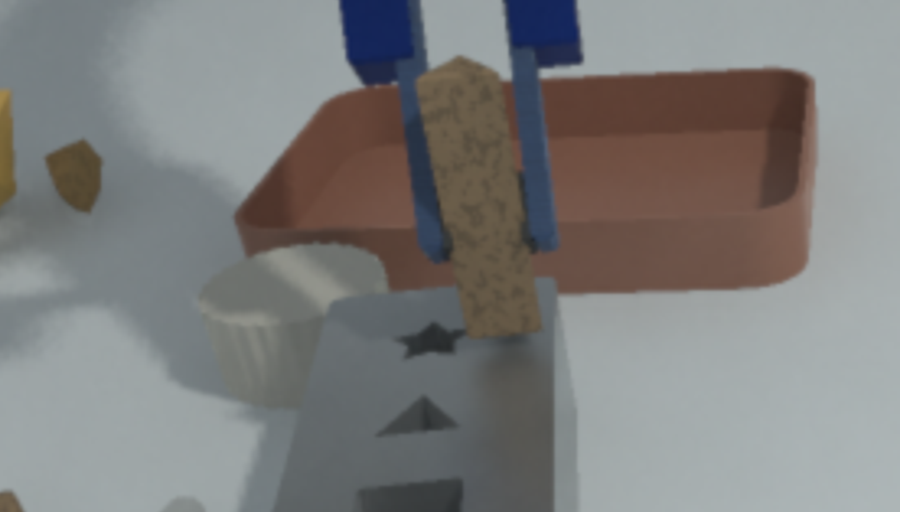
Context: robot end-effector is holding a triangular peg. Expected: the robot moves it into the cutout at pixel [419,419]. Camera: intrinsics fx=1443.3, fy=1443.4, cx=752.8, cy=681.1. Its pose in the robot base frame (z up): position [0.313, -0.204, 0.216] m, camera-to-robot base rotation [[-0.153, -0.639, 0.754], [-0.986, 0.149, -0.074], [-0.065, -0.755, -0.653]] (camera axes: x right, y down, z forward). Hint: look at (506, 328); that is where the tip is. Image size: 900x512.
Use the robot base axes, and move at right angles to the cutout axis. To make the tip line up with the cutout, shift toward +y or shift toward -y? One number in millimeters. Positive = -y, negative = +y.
-21.4
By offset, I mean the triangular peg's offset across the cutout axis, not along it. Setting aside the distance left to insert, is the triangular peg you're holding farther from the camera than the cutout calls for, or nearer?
Farther
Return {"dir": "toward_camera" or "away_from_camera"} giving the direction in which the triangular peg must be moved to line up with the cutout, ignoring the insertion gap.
{"dir": "toward_camera"}
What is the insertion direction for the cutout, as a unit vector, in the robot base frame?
[0.00, 0.00, -1.00]
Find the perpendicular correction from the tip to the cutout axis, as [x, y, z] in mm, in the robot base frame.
[-34.2, 21.4, 0.0]
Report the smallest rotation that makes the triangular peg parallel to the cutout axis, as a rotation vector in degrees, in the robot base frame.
[0, -2, 0]
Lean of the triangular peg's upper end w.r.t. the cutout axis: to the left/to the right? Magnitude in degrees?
0°
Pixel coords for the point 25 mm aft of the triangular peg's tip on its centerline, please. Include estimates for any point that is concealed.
(488, 230)
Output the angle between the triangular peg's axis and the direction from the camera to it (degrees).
66
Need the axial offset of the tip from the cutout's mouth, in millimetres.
2.8
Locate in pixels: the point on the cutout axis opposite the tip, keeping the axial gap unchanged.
(417, 408)
